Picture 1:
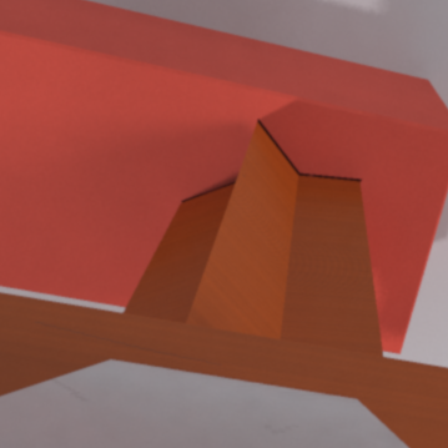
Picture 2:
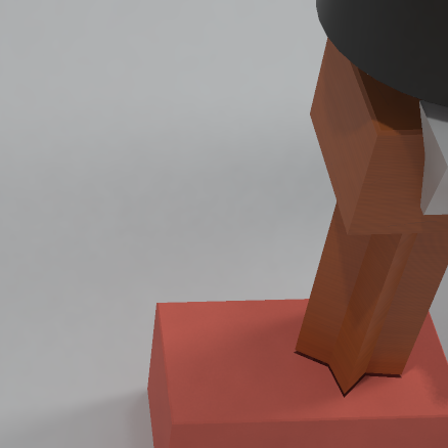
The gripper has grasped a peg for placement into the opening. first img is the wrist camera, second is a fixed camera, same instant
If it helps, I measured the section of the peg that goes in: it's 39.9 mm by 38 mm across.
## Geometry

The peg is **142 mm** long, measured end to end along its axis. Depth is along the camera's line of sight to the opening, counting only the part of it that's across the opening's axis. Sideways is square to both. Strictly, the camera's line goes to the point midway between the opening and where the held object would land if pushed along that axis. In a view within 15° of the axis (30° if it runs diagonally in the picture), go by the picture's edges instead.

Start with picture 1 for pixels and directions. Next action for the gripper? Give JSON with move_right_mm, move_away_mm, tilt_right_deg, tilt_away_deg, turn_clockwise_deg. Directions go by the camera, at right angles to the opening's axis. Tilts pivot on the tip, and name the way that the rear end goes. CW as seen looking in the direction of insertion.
{"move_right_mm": 0.2, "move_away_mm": 0.1, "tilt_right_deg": 0, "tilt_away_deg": 0, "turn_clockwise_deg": 0}
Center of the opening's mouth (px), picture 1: x=276, y=219
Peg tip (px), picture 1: x=274, y=221
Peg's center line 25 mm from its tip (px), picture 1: x=267, y=266
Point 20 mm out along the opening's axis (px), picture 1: x=270, y=253
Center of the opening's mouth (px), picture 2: x=348, y=351
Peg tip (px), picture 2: x=348, y=348
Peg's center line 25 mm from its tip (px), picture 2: x=362, y=309
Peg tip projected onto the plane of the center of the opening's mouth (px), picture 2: x=348, y=350
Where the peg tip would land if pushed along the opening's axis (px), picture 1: x=275, y=218
